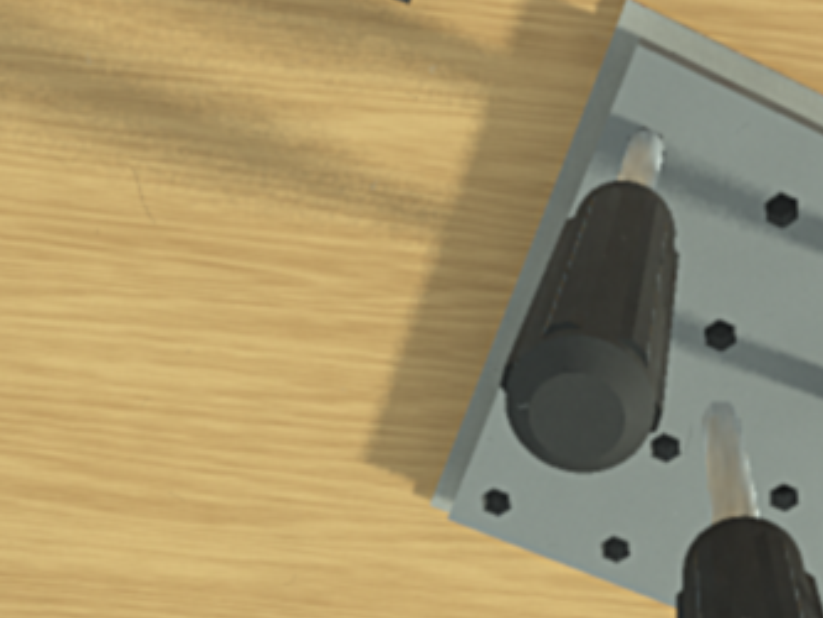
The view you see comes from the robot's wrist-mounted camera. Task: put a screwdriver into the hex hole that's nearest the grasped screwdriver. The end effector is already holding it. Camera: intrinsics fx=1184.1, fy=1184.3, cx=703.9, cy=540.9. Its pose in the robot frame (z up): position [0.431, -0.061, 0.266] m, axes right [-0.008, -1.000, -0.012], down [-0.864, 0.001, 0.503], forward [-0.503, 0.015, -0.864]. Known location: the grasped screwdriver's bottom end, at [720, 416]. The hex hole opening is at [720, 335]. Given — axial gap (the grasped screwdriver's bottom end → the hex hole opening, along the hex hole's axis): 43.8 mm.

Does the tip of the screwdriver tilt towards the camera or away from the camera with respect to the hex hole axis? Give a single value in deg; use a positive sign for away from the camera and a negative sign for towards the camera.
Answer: 7
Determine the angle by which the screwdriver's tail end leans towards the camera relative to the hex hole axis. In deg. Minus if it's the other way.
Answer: 7
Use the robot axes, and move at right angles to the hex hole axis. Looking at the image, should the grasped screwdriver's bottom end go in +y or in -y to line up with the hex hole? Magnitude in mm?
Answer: 0.0 mm
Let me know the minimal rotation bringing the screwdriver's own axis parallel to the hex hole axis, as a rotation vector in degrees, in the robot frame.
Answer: [-2, -7, 0]
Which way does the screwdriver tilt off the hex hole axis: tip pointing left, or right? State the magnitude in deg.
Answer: Left, 2 degrees
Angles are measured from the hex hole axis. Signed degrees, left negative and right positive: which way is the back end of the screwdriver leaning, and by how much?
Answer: +2°
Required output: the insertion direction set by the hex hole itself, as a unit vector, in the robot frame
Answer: [0.00, 0.00, -1.00]
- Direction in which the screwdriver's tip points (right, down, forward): [-0.03, -0.39, 0.92]
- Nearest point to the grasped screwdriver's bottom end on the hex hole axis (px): [720, 416]
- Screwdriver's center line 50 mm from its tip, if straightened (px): [720, 549]
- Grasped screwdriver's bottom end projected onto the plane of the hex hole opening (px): [720, 335]
